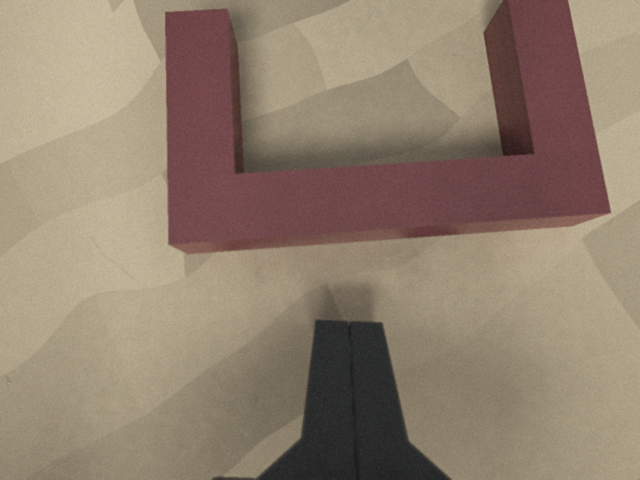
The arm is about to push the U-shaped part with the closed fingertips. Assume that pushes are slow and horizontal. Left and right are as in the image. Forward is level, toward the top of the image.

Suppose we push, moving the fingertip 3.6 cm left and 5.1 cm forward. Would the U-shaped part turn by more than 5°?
Yes

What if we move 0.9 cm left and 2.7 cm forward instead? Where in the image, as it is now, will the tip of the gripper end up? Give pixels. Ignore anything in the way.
(311, 230)

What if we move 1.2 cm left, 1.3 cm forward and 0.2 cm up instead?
(296, 286)

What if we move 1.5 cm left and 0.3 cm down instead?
(287, 339)

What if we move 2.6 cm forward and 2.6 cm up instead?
(356, 205)

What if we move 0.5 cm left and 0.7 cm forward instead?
(325, 312)
